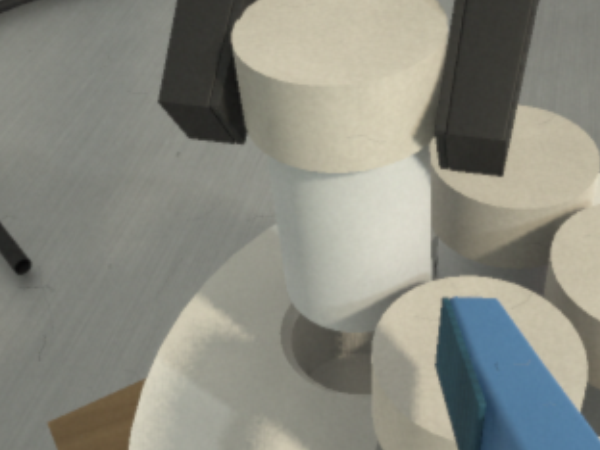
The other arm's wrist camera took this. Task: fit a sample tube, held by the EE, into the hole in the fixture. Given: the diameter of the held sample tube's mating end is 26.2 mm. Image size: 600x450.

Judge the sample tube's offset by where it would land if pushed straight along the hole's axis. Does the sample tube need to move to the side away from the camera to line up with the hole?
Yes
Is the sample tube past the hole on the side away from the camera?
No
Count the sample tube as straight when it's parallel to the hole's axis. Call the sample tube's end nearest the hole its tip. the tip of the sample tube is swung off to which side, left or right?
right
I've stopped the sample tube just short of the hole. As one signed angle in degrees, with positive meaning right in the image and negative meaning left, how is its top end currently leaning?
-2°
